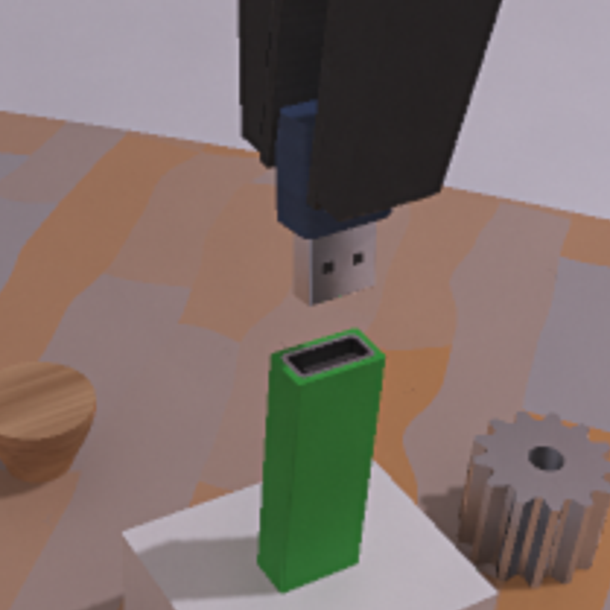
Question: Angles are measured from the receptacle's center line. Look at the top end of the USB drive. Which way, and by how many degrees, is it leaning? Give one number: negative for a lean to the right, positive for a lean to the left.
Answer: +5°
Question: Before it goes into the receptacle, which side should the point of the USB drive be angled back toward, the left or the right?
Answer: It should be angled back toward the left.
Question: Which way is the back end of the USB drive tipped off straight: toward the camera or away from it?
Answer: The back end is tipped away from the camera.
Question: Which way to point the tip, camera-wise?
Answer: Away from the camera.
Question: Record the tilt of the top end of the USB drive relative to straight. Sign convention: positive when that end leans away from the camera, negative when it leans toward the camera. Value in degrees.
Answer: 5°
